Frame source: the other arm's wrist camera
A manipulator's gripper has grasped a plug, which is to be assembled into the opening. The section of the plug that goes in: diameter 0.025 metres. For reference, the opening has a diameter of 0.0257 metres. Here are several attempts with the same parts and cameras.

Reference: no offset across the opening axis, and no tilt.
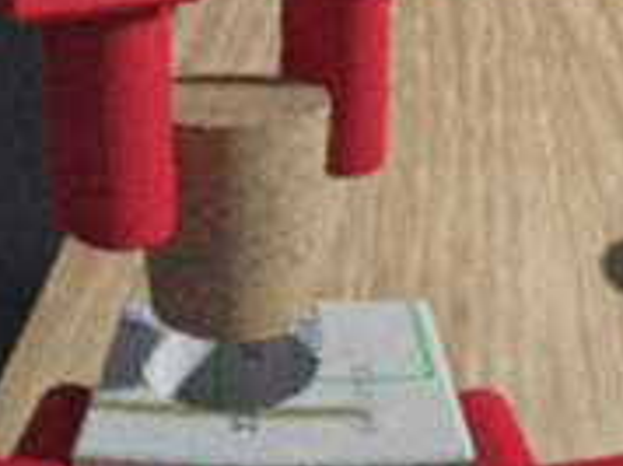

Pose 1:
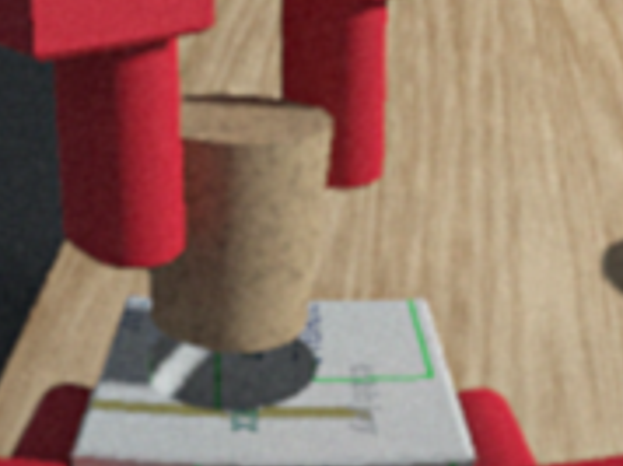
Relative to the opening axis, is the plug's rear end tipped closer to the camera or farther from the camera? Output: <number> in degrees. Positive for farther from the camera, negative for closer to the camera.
2

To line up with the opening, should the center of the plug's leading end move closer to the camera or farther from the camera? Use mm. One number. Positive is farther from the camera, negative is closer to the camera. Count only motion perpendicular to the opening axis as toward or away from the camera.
-3.2

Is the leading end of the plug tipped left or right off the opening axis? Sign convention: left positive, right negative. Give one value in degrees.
2
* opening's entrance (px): [231, 362]
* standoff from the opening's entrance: 6.8 mm

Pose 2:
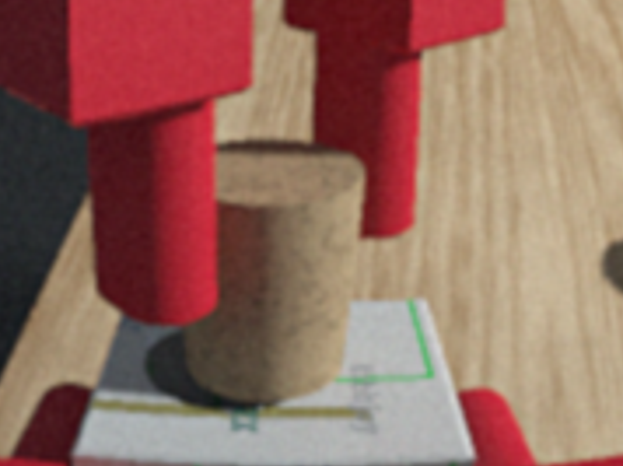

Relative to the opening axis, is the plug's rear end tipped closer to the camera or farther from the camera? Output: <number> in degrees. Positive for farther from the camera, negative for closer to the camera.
0

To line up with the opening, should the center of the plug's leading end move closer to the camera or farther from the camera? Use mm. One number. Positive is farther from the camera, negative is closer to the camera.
-0.9

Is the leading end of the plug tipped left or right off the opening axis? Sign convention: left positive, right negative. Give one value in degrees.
0
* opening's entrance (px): [231, 362]
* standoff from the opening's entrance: 0.1 mm

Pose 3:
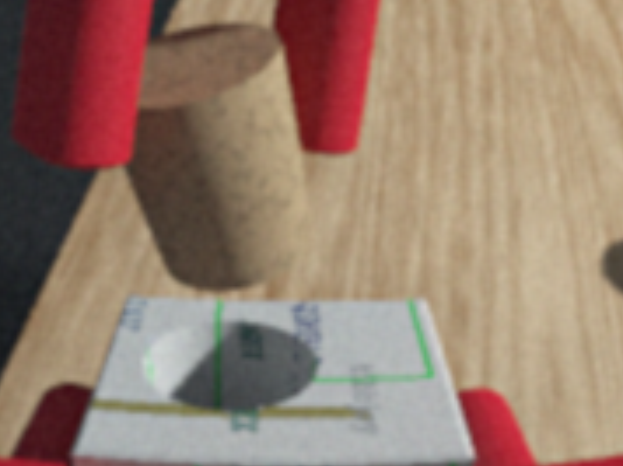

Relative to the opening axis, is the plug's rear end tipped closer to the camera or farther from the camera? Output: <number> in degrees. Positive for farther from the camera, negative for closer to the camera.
-10

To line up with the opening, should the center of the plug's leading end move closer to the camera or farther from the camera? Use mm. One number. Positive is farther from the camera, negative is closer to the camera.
-9.3

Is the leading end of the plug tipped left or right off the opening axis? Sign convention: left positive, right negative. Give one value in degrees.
-13
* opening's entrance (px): [231, 362]
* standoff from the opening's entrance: 15.8 mm

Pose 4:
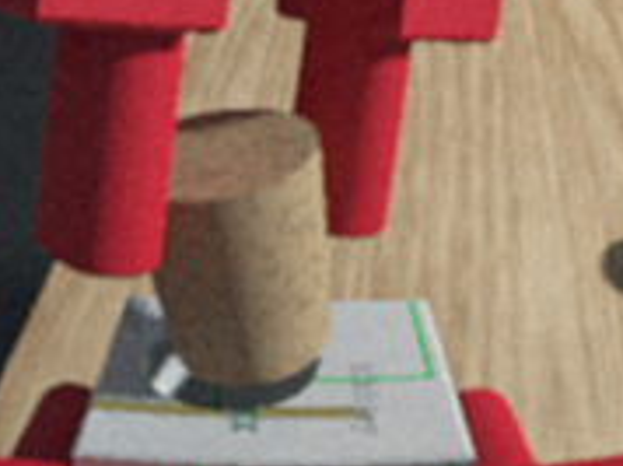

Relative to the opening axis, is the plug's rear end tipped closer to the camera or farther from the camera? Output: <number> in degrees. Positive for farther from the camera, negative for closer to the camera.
-7

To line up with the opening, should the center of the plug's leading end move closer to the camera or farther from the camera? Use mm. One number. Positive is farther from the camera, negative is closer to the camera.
-0.3

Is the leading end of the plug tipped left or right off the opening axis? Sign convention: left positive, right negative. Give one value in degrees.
-9
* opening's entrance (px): [231, 362]
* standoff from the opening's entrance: 5.0 mm

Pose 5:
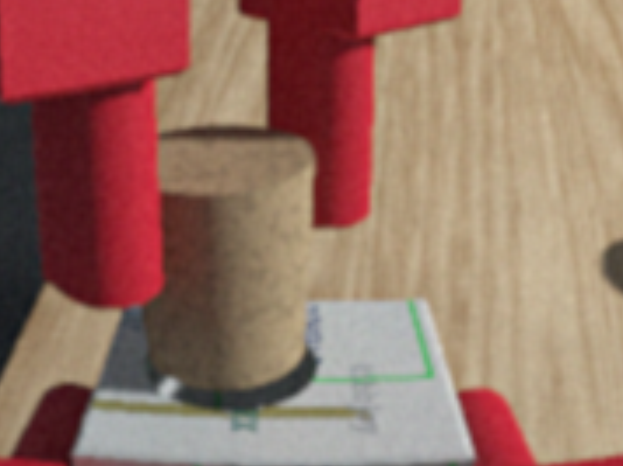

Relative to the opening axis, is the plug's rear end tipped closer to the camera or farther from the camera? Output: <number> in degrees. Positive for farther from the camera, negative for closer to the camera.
-2

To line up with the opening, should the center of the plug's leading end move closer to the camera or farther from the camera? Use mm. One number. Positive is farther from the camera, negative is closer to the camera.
-1.8

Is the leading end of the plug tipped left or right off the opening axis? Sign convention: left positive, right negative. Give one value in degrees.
-2
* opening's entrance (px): [231, 362]
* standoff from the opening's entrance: 2.0 mm

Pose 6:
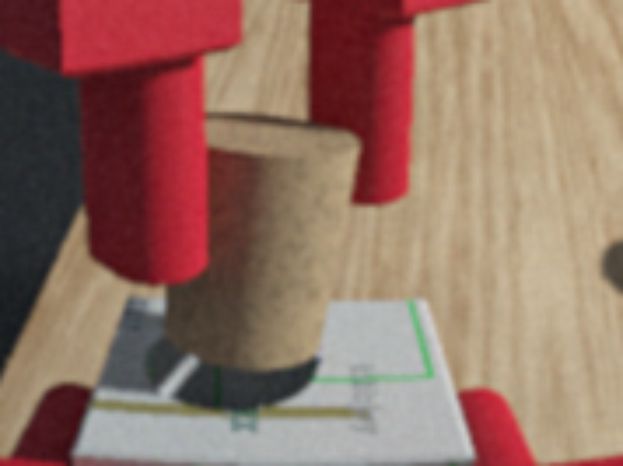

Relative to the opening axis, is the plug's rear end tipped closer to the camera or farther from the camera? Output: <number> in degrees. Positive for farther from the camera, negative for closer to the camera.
6

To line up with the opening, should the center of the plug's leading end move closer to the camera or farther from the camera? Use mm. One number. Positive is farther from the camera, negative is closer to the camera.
-1.0

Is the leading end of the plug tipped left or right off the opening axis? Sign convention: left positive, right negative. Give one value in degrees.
6
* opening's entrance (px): [231, 362]
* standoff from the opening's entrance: 4.7 mm

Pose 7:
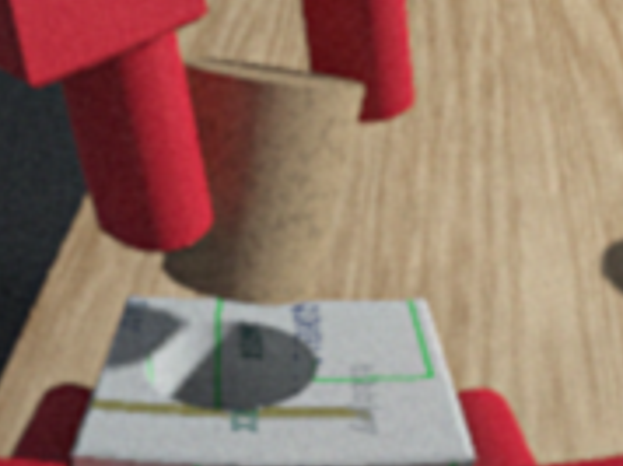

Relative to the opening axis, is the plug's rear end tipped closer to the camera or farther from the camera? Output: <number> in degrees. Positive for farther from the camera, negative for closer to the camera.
9

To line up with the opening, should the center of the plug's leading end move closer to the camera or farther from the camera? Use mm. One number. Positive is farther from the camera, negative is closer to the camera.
-4.5

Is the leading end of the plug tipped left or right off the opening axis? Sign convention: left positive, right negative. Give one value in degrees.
9
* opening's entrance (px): [231, 362]
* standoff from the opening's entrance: 12.4 mm
